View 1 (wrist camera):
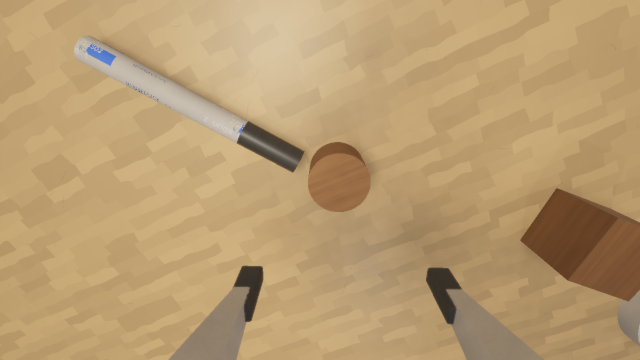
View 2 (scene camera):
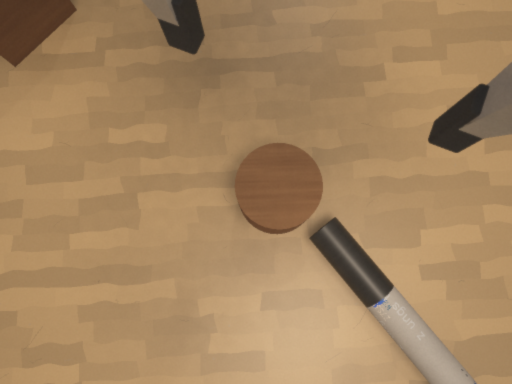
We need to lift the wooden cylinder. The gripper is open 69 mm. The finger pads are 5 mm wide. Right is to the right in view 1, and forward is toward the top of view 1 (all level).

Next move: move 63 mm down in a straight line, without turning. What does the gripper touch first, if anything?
Nothing
